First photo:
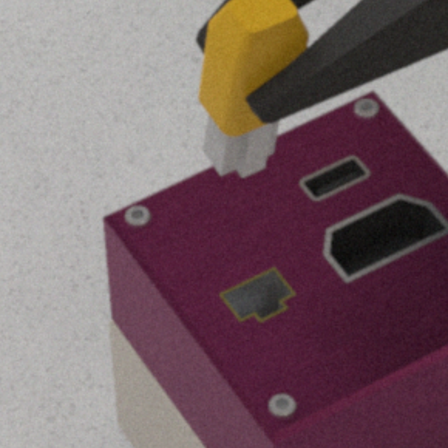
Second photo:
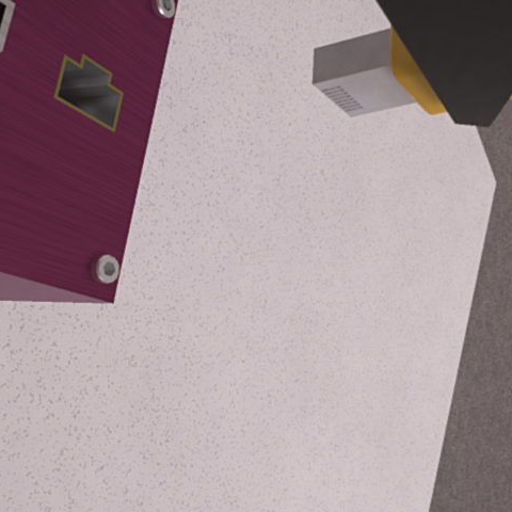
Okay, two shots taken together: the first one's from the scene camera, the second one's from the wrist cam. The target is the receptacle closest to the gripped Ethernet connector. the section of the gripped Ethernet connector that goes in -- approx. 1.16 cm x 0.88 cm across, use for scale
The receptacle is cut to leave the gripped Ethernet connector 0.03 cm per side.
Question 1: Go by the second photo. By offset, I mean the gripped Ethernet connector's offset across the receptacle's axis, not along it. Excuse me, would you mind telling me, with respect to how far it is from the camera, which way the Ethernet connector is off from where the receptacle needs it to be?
Too far from the camera
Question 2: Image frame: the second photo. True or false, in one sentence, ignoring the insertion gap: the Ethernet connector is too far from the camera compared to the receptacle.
True, it is too far from the camera.
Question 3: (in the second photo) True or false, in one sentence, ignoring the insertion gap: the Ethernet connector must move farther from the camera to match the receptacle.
False, it must not move farther from the camera.
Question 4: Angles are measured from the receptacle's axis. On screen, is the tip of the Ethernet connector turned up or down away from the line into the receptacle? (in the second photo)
down
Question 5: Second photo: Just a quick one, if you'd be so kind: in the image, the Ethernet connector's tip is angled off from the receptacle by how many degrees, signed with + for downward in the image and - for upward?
+8°
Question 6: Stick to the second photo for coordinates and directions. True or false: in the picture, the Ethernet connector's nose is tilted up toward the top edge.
False
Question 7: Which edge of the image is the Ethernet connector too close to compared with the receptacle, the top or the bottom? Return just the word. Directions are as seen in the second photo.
bottom
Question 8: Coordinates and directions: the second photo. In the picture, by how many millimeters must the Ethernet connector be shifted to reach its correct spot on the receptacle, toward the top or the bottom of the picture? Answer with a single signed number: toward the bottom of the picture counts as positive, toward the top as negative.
-1.6 mm
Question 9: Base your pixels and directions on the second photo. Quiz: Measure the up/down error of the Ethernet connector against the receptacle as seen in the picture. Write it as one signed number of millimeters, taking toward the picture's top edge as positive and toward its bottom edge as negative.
-1.6 mm
